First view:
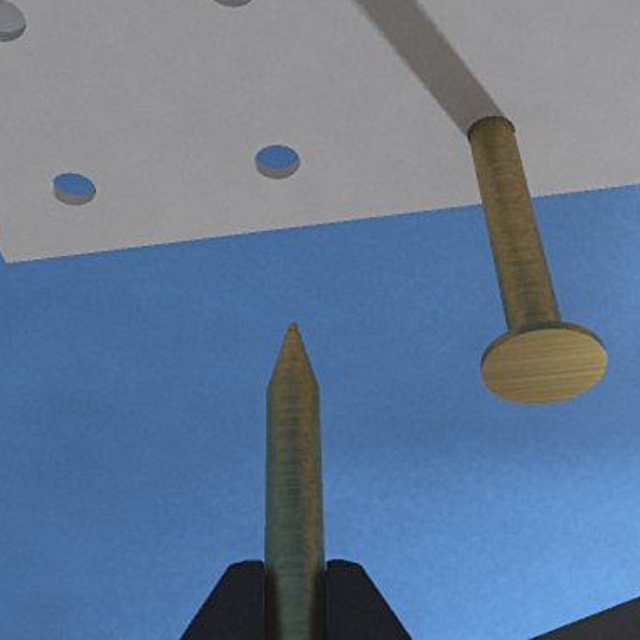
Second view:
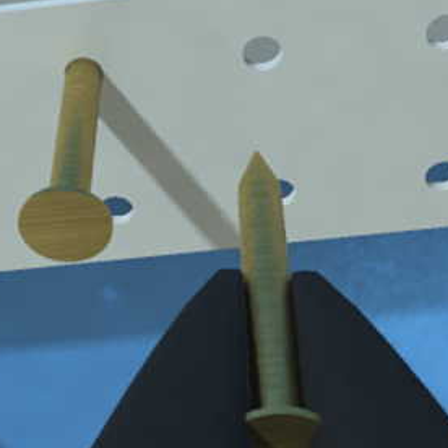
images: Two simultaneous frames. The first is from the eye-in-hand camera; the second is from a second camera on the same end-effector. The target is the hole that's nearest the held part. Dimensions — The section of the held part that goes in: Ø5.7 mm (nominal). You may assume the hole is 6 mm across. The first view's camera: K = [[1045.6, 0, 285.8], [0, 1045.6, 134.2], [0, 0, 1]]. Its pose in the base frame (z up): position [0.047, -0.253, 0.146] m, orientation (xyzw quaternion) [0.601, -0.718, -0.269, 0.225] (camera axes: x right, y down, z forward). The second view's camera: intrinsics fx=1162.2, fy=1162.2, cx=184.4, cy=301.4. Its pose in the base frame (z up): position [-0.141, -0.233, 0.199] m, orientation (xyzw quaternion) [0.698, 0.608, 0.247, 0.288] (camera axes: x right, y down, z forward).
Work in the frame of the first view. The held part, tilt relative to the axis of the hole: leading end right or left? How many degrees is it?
left, 0.1 deg
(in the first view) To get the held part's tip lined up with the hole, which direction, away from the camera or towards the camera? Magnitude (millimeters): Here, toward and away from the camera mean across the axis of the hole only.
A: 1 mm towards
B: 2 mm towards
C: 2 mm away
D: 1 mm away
A
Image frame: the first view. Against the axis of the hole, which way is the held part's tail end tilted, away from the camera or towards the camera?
away
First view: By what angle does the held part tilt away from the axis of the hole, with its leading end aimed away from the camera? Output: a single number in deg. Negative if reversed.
-4.1
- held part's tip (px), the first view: (292, 324)
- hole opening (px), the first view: (277, 162)
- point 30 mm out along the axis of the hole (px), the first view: (275, 349)
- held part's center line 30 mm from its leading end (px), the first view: (295, 597)
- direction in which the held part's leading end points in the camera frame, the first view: [0.00, -0.71, 0.71]
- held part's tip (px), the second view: (256, 153)
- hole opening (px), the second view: (262, 53)
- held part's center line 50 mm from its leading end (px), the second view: (276, 421)
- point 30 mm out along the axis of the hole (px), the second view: (271, 176)
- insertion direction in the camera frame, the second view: [0.01, -0.70, 0.71]
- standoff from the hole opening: 26 mm
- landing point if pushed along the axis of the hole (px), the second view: (250, 49)
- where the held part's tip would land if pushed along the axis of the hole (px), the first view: (291, 166)
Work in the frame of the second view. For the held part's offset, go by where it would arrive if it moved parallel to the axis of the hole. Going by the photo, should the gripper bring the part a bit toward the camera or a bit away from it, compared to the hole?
A bit away from the camera, 1 mm.
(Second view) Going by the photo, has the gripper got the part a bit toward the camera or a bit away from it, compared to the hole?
A bit toward the camera, 1 mm.
